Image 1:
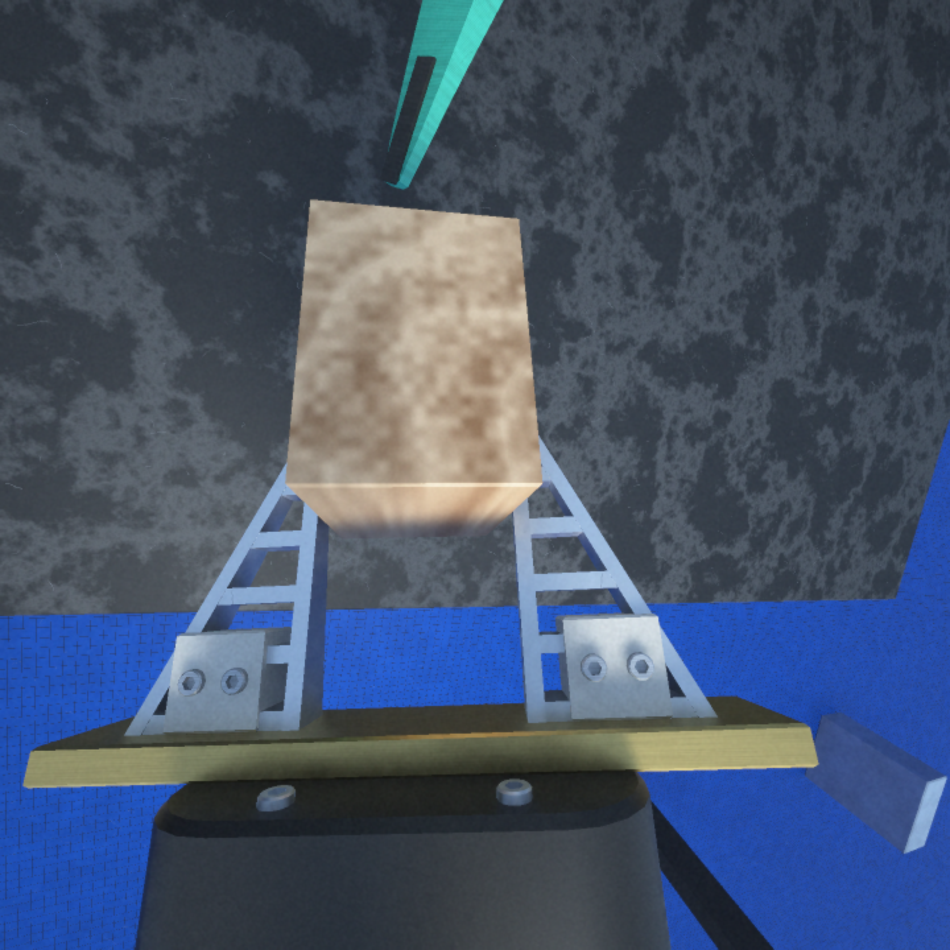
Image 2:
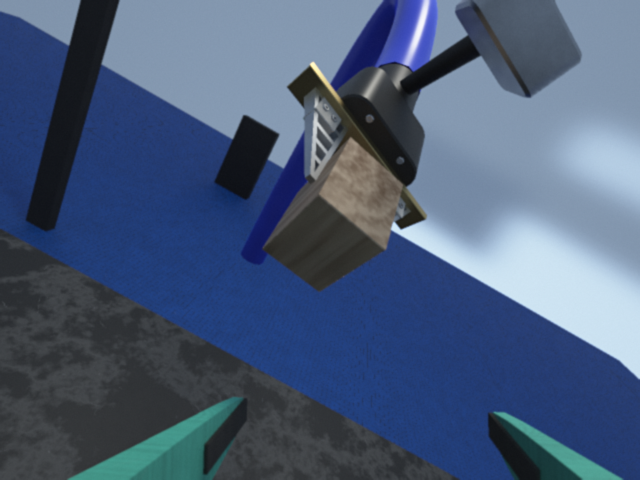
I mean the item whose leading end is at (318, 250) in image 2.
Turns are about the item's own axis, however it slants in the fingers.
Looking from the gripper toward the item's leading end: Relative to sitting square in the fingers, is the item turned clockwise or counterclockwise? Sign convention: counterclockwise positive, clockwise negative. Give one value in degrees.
-11.3

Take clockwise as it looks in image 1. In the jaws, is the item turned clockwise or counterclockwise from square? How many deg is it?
clockwise, 11.3°

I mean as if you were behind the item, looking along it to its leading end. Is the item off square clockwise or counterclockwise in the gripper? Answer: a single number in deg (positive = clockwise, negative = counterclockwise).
11.3

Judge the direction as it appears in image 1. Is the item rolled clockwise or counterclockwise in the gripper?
clockwise
